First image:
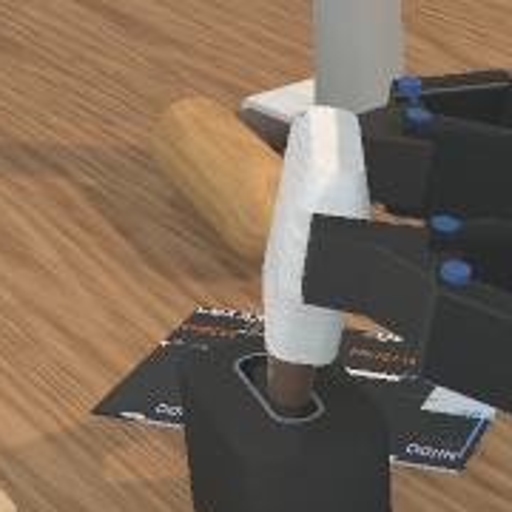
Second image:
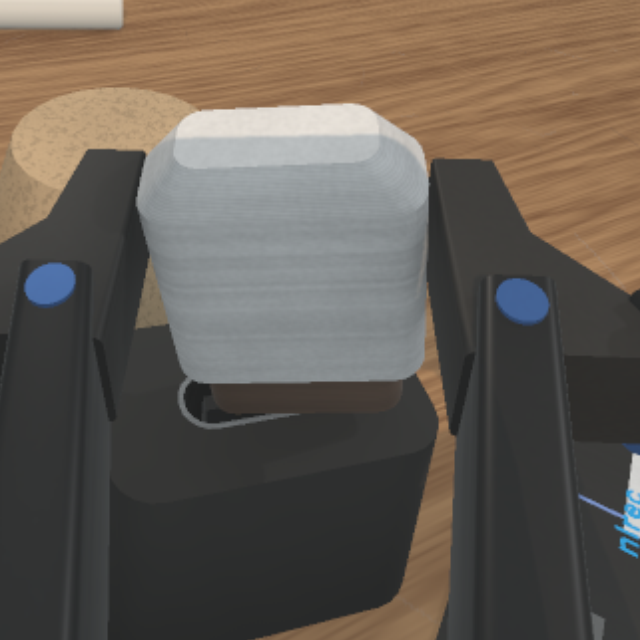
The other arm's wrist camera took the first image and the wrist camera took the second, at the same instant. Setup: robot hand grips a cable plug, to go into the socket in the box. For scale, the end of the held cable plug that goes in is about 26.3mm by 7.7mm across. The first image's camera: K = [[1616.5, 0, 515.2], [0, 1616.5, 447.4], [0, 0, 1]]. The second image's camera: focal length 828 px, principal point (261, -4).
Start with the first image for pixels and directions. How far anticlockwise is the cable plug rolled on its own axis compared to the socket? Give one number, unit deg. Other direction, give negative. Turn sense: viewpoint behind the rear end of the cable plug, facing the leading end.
-18

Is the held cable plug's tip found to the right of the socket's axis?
Yes

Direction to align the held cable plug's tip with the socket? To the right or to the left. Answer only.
Left

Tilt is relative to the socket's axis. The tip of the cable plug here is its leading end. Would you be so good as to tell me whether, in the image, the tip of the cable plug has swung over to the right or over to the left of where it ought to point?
It has swung 13° over to the left.

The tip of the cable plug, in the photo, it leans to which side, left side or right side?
left

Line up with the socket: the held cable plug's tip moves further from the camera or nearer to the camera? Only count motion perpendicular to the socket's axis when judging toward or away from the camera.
Nearer

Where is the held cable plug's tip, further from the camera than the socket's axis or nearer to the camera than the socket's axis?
Further

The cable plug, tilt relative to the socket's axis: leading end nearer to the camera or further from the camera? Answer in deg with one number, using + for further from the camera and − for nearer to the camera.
10

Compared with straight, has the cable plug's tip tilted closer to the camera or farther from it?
Farther from the camera.
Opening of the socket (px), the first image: (278, 386)
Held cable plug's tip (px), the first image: (287, 362)
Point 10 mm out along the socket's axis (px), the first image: (274, 338)
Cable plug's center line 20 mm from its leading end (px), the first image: (306, 276)
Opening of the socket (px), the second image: (277, 387)
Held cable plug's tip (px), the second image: (306, 386)
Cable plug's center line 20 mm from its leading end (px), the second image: (296, 299)
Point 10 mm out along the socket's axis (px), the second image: (284, 333)
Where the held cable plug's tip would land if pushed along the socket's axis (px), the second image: (304, 401)
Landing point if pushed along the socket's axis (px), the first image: (288, 375)

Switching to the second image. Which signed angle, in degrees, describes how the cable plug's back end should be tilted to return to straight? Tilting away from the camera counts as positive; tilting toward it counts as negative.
+14°

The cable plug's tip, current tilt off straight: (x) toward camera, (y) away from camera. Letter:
y
